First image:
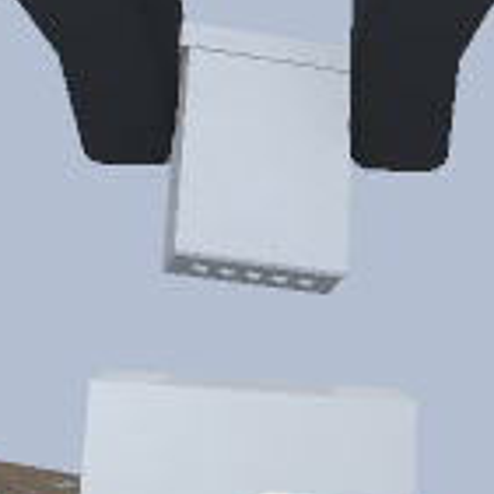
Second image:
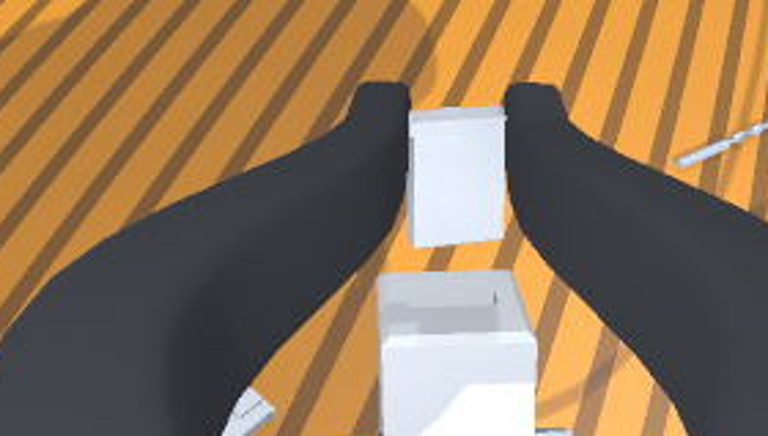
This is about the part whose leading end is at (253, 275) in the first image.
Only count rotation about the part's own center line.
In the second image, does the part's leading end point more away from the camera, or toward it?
Away
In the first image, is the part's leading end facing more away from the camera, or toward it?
Toward
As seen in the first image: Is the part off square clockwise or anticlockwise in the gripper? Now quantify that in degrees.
16° clockwise
